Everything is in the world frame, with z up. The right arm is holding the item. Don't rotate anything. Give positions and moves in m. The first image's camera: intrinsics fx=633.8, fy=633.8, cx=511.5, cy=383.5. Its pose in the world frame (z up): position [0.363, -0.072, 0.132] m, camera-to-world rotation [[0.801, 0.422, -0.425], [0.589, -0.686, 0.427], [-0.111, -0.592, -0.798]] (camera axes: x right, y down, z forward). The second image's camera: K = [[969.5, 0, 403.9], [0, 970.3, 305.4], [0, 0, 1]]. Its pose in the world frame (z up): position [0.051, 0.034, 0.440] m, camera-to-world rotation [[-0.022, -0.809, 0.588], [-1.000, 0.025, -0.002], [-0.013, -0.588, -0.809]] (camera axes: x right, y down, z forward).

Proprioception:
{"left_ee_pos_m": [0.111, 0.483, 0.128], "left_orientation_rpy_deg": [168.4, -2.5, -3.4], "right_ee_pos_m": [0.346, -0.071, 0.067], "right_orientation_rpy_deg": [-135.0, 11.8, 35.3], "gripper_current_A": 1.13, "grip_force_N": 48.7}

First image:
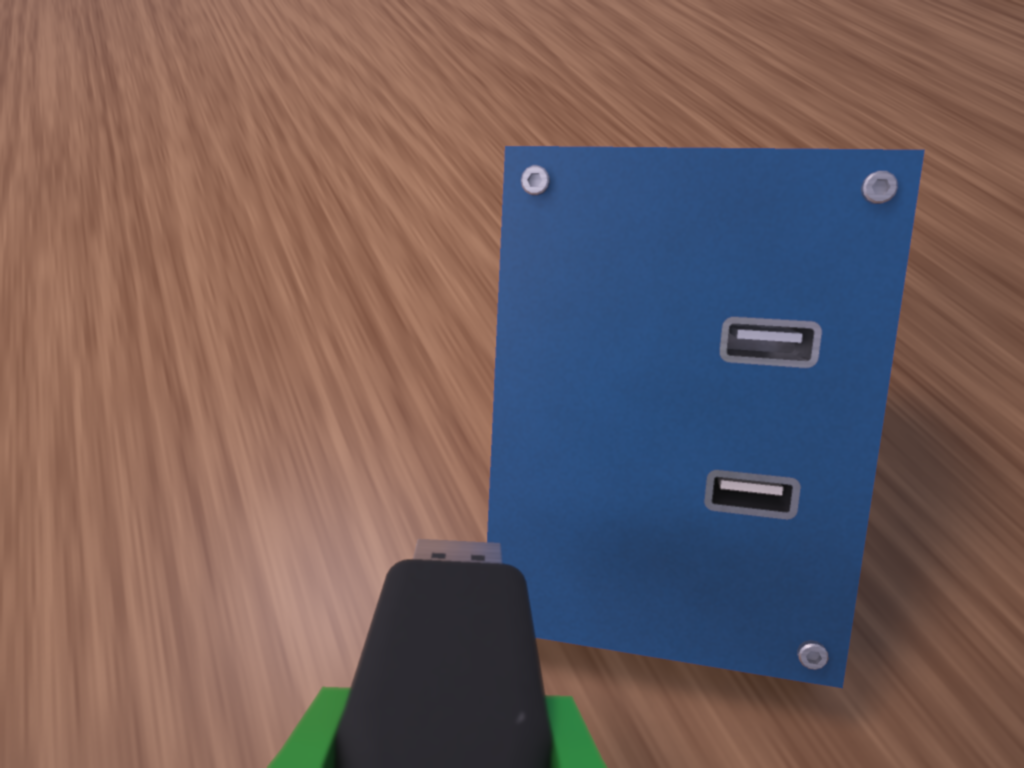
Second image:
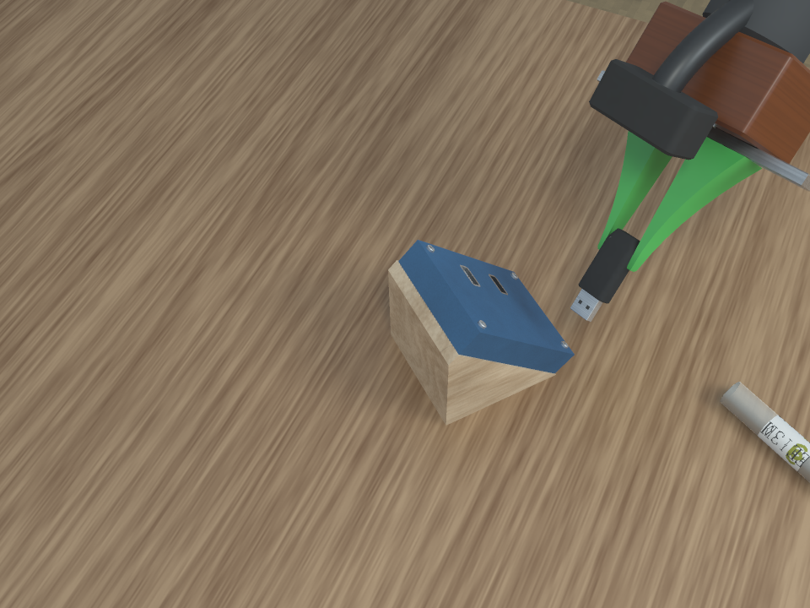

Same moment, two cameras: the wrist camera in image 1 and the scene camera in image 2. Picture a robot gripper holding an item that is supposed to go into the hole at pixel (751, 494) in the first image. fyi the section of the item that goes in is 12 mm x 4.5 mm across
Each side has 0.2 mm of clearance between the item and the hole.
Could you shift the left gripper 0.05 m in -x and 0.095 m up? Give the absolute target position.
[0.061, 0.483, 0.223]
